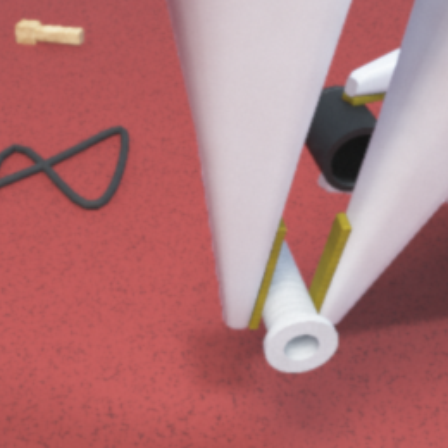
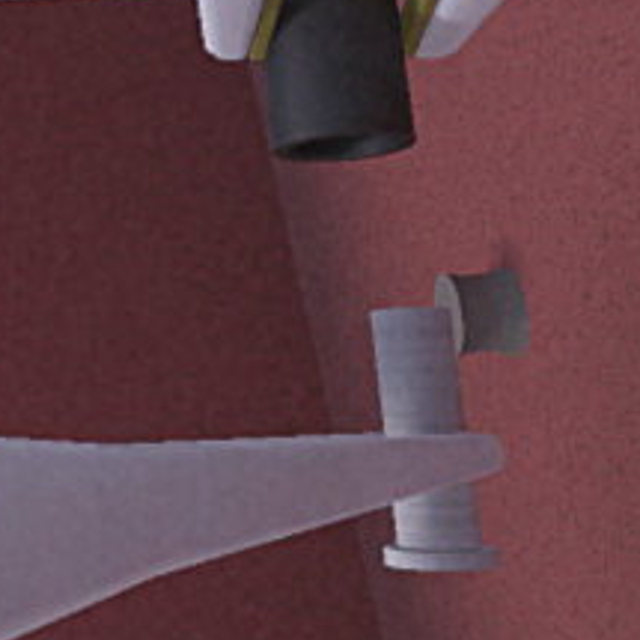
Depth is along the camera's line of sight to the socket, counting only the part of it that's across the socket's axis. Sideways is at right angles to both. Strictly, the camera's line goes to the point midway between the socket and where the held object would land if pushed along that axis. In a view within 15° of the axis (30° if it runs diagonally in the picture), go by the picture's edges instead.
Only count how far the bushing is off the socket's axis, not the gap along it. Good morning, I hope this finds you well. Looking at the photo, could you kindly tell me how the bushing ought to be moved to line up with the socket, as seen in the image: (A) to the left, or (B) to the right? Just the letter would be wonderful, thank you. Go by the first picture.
B
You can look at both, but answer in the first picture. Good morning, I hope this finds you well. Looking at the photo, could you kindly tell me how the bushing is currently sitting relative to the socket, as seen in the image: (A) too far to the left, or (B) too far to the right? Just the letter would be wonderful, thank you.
A
